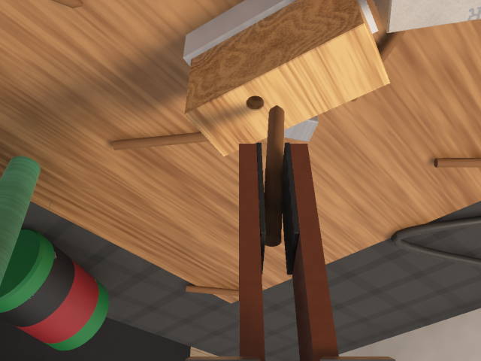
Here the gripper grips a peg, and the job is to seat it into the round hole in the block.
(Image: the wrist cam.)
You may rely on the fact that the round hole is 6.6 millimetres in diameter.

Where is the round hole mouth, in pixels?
(255, 103)
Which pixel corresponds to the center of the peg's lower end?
(276, 106)
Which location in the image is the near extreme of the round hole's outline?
(254, 96)
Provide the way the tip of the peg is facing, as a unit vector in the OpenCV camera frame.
[0.08, -0.75, 0.65]
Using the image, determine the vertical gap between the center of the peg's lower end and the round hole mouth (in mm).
5
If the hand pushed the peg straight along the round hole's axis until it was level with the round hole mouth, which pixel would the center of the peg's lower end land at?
(276, 98)
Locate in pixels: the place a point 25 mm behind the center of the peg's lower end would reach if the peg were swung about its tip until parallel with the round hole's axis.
(281, 155)
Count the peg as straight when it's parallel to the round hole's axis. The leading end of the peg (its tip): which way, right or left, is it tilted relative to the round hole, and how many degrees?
Right, 4.8°
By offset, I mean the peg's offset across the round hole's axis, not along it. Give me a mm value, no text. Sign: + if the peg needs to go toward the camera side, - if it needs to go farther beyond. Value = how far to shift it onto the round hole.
-2
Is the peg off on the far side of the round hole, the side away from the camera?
No
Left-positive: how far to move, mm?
8 mm
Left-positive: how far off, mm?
-8 mm
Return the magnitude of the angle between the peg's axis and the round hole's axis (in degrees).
4.8
